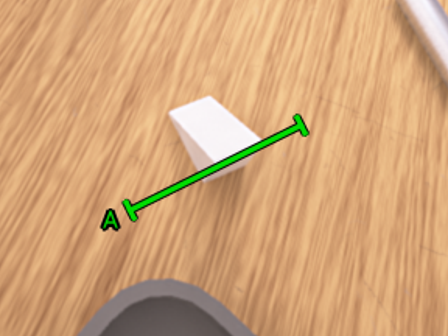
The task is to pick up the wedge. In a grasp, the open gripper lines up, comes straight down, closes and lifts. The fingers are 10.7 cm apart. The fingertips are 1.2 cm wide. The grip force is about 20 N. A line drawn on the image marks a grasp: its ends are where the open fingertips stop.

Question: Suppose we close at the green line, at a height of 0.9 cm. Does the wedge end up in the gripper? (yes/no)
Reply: yes
